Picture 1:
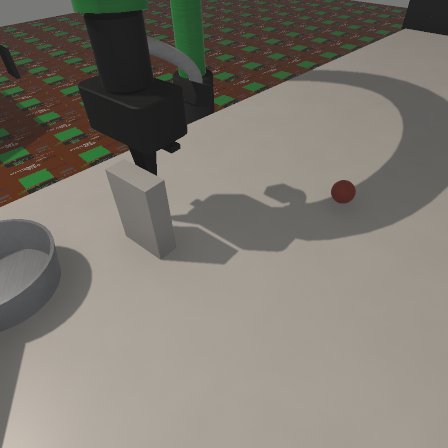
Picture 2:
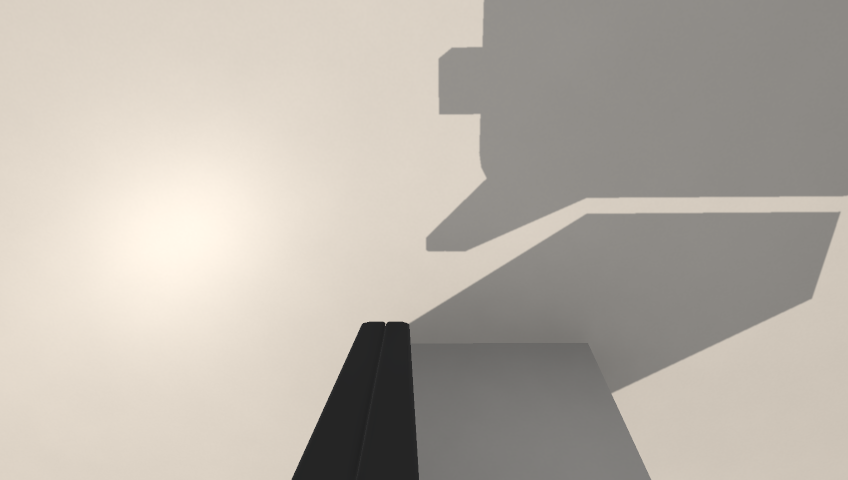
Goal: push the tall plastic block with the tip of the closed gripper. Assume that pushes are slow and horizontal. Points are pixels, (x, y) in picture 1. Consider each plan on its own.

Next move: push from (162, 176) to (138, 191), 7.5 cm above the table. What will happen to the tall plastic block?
It starts to tip over.

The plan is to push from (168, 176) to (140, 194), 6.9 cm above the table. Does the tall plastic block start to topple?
Yes.
